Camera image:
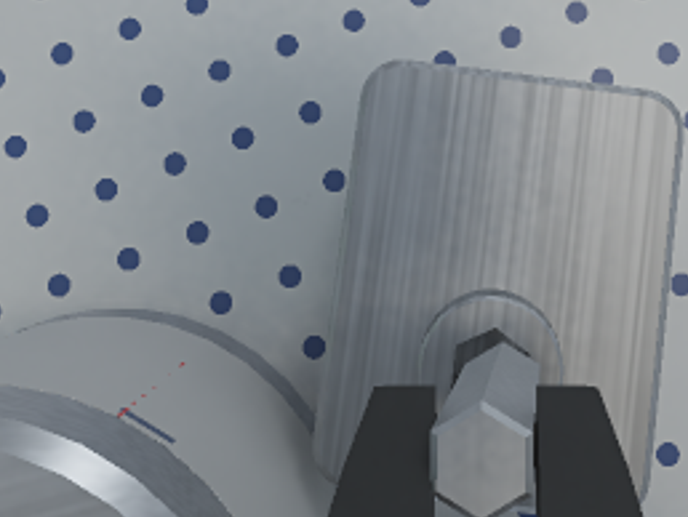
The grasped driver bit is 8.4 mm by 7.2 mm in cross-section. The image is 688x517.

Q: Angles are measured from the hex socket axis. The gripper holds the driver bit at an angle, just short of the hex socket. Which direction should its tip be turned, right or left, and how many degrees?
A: Left, 3 degrees

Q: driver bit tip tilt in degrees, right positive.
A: 3

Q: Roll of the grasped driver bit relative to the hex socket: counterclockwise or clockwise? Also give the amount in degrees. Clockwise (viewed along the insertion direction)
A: 7 degrees counterclockwise

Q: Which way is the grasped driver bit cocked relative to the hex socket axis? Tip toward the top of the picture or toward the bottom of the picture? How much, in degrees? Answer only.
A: 3 degrees down

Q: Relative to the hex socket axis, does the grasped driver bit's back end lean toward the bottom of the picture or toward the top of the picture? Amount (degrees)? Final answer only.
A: 3 degrees up

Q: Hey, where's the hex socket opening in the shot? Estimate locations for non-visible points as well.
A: [490, 372]

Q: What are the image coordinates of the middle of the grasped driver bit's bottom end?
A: [502, 386]

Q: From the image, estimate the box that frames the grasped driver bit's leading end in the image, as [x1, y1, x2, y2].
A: [470, 349, 535, 423]

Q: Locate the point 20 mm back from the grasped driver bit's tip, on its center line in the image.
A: [493, 421]

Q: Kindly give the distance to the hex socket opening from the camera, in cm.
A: 14.8 cm

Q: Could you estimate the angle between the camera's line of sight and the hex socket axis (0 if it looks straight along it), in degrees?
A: 10

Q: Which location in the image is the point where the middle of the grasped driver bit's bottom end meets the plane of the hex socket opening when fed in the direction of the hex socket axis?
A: [502, 373]

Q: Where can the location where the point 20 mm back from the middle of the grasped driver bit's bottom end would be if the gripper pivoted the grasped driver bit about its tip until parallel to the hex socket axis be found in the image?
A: [505, 433]
